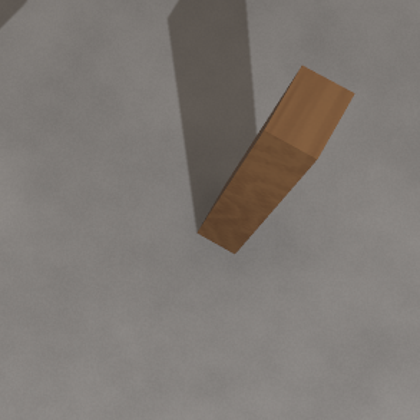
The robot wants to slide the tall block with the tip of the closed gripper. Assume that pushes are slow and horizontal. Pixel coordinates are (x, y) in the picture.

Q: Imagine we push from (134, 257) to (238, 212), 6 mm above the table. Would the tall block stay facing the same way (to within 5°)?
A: Yes.

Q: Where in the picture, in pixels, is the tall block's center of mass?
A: (263, 174)

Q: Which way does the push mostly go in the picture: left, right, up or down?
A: right
